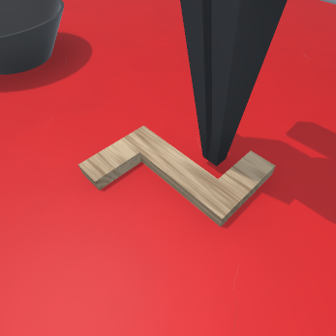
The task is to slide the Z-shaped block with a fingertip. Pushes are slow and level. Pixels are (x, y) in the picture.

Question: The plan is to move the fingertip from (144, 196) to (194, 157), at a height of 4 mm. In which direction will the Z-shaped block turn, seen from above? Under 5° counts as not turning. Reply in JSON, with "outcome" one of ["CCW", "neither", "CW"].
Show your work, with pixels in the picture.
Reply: In the picture, it goes mostly right.
The center of mass is at (177, 169).
The push's line passes through the center of mass.
Pushing right, through the center of mass, slides it with almost no turn.
Answer: {"outcome": "neither"}
